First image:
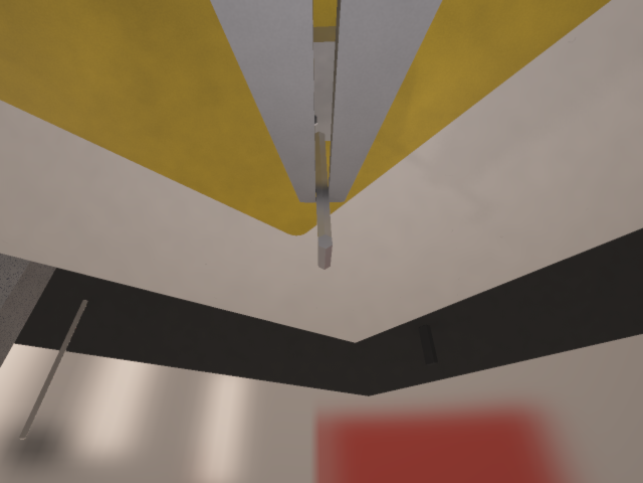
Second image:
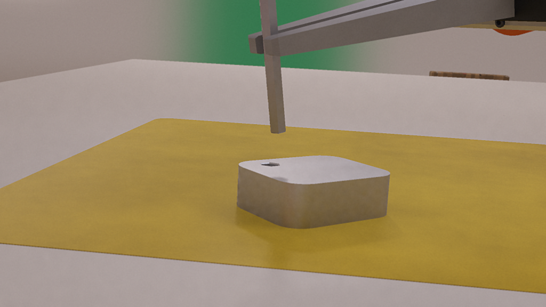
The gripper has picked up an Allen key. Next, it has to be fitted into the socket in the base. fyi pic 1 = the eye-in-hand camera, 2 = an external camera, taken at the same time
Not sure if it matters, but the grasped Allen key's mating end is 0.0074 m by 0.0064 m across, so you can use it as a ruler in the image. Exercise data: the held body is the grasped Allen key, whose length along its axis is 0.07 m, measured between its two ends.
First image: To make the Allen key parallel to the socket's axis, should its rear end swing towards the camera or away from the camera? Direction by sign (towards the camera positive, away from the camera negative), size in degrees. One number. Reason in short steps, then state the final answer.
If it were straight, the Allen key would be seen about 36° from end-on
It's seen about 46° from end-on
Its rear end leans 46 - 36 = 10° away from the camera, so its tip points towards the camera
=> 10
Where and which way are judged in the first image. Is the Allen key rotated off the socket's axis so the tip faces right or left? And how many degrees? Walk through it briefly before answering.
Tip at (318, 135)
50 mm back along its center line: (323, 213)
If it were straight, that would be at (320, 202)
The difference has a component of 3.5 px right
At about 2.11 px/mm, that's 3.5 / 2.11 = 1.7 mm
Its rear end leans asin(1.7 / 50) = 2° that way, so its tip points left
=> left, 2°
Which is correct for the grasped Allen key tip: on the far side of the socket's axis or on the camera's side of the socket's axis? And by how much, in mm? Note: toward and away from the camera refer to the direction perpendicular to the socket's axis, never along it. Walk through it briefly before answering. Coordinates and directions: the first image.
The first image: tip at (318, 135), socket at (311, 120)
The second image: tip at (278, 131), socket at (270, 164)
Let g be the gap along the axis, d the offset away from the first image's camera, and s the offset to the right in the first image
s ≈ 4.4 mm
In the first image it looks 7.9 mm out along the axis: 0.55 g + 0.84 d - 0.02 s = 7.9
In the second image it looks 14.0 mm out along the axis: 0.98 g - 0.11 d - 0.17 s = 14.0
Solving: g = 15.0 mm, d = -0.3 mm
=> camera's side, 0.3 mm
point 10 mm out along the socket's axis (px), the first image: (310, 130)
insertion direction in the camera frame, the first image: [-0.01, -0.80, 0.59]
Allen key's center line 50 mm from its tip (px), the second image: (268, 12)
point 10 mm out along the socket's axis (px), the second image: (271, 141)
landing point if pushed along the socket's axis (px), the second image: (276, 166)
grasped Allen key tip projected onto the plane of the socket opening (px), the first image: (318, 119)
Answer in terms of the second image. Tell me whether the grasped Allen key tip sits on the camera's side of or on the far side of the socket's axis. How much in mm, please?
camera's side, 3.5 mm
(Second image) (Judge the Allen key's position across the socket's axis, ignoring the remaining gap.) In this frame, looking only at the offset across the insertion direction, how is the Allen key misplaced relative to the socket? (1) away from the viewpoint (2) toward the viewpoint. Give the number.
2
